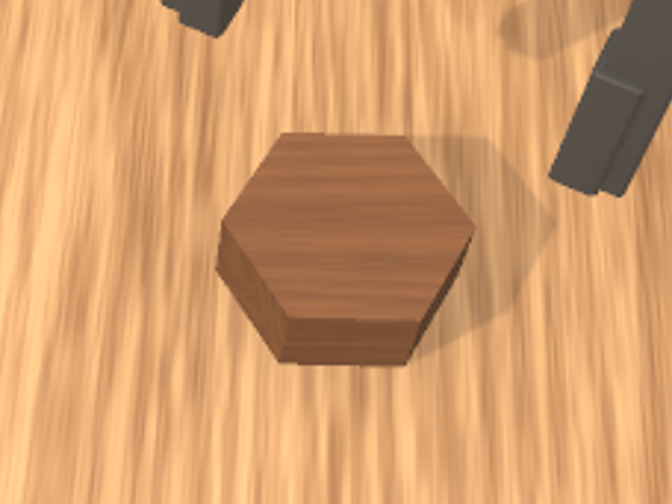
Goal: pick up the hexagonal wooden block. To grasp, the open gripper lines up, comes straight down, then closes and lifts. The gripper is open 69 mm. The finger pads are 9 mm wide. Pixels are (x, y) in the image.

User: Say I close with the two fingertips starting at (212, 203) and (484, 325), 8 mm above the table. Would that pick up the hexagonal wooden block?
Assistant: Yes.
